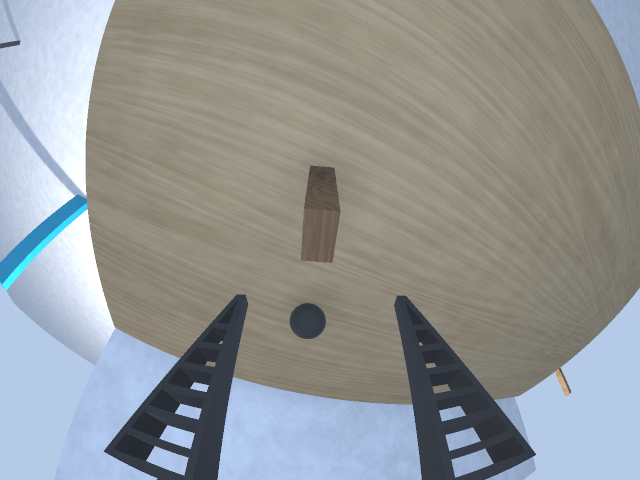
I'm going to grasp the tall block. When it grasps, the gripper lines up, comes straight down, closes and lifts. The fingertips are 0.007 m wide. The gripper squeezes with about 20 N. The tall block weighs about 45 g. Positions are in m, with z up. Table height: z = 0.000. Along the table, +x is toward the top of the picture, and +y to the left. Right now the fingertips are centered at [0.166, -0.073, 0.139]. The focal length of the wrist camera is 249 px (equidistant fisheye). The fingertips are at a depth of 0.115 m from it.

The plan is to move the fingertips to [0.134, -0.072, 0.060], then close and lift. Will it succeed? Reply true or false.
false
